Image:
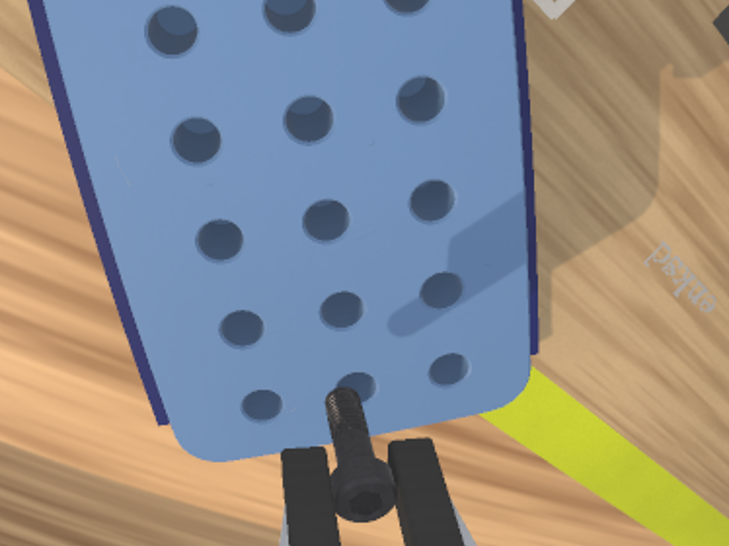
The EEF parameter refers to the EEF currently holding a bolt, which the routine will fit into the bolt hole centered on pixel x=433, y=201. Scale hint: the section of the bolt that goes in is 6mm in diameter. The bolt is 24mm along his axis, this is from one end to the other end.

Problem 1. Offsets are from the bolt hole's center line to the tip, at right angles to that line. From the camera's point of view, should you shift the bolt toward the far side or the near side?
The near side
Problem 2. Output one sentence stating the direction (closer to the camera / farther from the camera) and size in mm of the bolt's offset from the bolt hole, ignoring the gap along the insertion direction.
The bolt is 24.9 mm farther from the camera.
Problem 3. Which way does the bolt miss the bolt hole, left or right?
left
